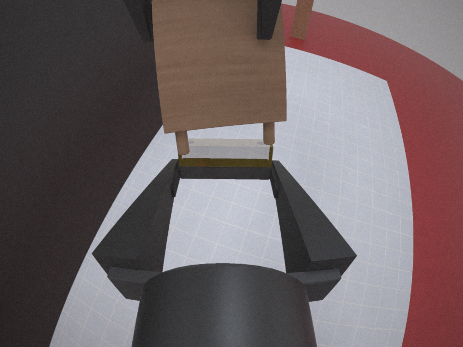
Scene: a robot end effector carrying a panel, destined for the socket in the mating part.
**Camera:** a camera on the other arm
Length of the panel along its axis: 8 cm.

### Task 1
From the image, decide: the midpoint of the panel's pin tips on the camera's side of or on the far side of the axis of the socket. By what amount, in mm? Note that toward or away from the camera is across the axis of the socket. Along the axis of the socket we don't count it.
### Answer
camera's side, 24.3 mm
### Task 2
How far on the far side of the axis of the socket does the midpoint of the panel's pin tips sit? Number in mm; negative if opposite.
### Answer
-24.3
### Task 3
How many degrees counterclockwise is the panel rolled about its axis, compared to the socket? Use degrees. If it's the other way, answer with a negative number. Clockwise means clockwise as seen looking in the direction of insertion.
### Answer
9
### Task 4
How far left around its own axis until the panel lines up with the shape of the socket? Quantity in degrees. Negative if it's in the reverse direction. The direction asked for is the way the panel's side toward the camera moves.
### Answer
9
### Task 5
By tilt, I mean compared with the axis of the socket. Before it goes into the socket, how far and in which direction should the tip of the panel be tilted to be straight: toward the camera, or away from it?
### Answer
5° away from the camera
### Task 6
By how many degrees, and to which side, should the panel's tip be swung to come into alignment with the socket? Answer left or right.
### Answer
5 degrees, left
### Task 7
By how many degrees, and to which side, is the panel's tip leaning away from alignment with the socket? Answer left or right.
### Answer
5 degrees, right
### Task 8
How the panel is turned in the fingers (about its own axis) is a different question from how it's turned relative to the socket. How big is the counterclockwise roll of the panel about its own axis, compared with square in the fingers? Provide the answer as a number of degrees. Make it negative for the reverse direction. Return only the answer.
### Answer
19
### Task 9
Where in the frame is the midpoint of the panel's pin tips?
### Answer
(227, 148)
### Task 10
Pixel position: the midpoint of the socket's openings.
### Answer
(225, 142)
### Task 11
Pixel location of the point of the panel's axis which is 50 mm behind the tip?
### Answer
(220, 53)
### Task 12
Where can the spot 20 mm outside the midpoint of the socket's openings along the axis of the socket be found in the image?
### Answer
(225, 112)
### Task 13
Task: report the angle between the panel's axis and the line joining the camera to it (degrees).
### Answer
73 degrees
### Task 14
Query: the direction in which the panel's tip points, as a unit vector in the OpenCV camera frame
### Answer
[0.06, 0.91, 0.40]
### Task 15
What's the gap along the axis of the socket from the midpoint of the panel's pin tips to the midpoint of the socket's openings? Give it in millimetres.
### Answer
5.8 mm
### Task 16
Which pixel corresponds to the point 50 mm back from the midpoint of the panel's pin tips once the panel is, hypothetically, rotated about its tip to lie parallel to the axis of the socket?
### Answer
(229, 52)
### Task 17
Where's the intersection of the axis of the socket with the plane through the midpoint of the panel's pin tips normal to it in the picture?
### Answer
(225, 133)
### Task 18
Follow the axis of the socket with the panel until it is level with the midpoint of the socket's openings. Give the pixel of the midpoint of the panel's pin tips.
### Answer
(227, 158)
